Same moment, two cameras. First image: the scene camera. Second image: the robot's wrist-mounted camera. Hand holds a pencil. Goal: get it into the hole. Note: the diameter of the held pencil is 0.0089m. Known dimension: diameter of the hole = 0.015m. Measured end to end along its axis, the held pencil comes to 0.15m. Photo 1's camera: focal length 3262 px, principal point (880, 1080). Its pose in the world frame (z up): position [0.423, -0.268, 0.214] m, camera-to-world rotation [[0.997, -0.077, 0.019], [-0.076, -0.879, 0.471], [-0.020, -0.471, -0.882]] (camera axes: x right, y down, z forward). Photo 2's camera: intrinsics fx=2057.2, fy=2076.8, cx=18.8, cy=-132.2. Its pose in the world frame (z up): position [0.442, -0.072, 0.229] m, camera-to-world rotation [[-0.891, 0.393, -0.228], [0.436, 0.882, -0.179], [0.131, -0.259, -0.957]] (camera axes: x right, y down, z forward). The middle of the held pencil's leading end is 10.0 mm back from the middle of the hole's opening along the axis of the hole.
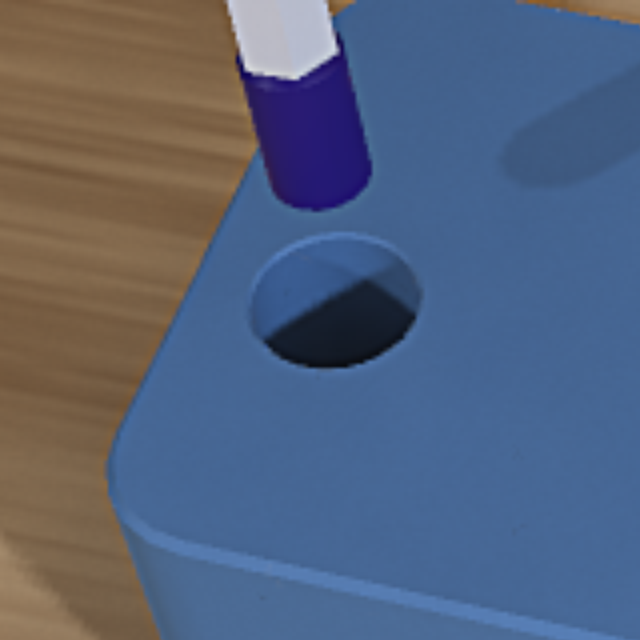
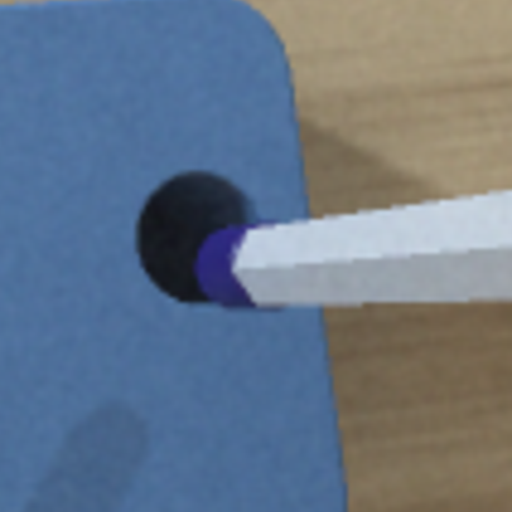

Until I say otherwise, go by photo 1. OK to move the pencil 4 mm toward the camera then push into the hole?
Not yet. Swing the pencil's rear end 3.9° toward the camera, pivoting on its leading end. Then make that move, and guide it straight in.
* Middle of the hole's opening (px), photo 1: (334, 299)
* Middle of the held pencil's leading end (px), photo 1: (322, 182)
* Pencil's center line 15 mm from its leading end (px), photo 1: (287, 44)
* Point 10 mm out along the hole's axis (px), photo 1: (315, 220)
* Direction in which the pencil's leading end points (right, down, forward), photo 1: [0.05, 0.53, 0.85]
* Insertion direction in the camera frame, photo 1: [0.02, 0.47, 0.88]
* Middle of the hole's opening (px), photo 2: (201, 239)
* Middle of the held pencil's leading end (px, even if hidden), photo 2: (232, 268)
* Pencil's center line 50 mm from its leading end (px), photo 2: (393, 255)
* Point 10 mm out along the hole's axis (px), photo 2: (220, 231)
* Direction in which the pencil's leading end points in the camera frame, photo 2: [-0.18, 0.21, 0.96]
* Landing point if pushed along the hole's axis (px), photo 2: (212, 275)
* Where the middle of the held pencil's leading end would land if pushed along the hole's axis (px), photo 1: (342, 263)

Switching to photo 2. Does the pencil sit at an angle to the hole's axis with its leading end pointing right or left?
Left

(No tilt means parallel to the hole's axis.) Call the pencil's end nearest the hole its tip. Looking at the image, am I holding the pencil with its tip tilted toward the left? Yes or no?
Yes
